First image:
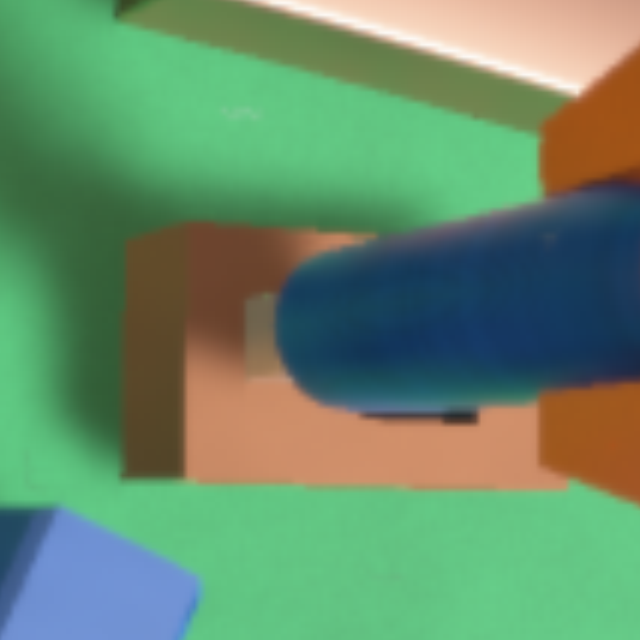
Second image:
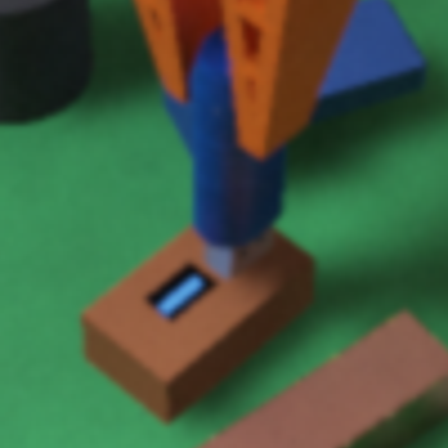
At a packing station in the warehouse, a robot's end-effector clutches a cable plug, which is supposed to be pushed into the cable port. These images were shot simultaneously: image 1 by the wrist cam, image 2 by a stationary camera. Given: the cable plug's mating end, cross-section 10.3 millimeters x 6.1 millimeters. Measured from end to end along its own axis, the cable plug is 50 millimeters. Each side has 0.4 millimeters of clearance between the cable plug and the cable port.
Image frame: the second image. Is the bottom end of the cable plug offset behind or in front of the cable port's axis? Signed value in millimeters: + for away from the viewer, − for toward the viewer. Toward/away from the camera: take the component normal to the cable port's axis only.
7

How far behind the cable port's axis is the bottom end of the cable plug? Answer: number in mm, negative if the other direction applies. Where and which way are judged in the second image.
7

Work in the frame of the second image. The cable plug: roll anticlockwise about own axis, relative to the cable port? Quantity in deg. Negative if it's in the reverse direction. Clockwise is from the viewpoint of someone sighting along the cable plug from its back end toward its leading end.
0
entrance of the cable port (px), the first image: [421, 378]
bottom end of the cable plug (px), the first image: [304, 342]
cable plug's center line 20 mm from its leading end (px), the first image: [442, 321]
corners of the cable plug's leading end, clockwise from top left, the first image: [243, 298], [363, 307], [362, 385], [242, 379]
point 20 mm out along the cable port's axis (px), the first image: [566, 364]
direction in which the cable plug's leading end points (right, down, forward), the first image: [-0.32, -0.01, 0.95]
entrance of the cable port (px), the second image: [181, 291]
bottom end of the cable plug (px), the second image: [238, 254]
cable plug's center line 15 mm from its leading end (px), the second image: [239, 196]
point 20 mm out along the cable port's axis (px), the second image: [179, 214]
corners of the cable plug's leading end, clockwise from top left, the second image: [202, 262], [246, 226], [273, 247], [229, 283]
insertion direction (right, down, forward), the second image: [0.02, 0.60, 0.80]
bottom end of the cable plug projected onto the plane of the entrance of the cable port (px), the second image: [238, 259]
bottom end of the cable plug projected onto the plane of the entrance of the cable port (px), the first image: [296, 343]

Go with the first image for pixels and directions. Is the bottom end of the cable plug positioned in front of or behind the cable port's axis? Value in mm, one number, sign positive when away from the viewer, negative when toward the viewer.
-11

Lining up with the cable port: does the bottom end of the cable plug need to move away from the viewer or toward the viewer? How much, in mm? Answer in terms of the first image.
11 mm away
